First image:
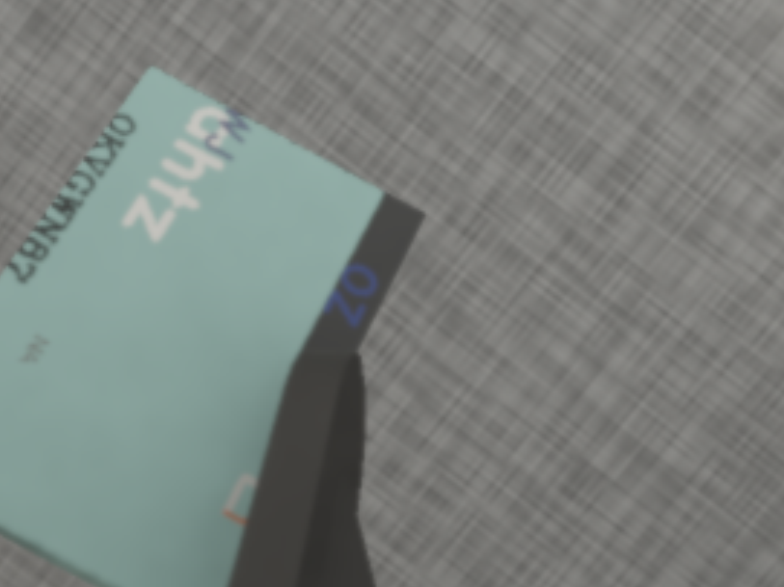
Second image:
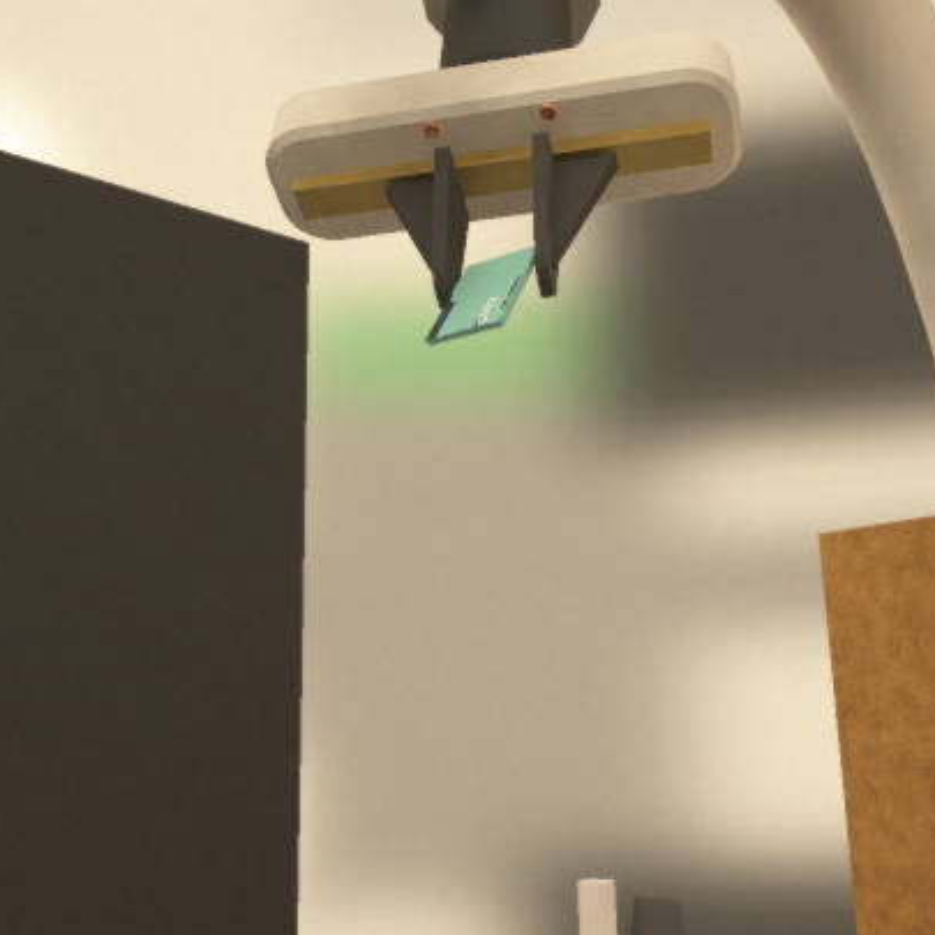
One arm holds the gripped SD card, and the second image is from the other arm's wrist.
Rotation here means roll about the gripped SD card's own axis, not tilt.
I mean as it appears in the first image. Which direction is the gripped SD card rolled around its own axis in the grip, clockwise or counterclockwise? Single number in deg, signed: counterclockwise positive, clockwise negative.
-20

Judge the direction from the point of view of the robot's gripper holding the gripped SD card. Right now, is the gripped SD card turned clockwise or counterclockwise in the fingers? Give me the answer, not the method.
Clockwise

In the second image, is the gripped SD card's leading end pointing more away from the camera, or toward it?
Toward
